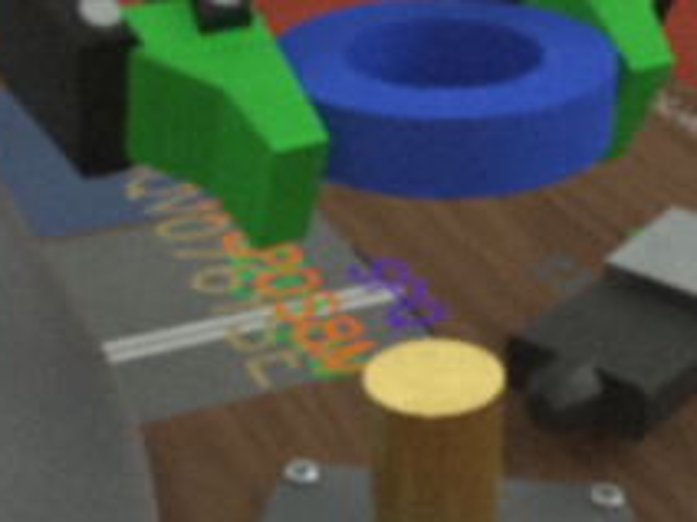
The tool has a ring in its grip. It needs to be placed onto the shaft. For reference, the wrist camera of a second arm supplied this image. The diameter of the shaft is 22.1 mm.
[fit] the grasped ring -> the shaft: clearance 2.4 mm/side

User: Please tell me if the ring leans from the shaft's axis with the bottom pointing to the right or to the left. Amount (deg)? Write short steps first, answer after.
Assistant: Bottom at (444, 128)
10 mm back along its center line: (443, 53)
If it were straight, that would be at (443, 53)
The difference has a component of 0.0 px to the left
At about 7.58 px/mm, that's 0.0 / 7.58 = 0.0 mm
Its tail end leans asin(0.0 / 10) = 0° that way
Answer: 0°
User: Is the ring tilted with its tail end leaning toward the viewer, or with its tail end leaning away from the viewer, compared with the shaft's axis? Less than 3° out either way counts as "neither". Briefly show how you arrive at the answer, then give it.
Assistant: If it were straight, the ring would be seen about 69° from end-on
It's seen about 68° from end-on
Its tail end leans 69 - 68 = 1° toward the viewer, so its bottom points away from the viewer
Answer: neither
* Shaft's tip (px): (433, 375)
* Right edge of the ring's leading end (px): (609, 128)
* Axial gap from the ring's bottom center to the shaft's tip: 38.9 mm
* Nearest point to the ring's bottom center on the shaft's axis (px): (430, 131)
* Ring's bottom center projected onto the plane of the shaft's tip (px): (446, 372)
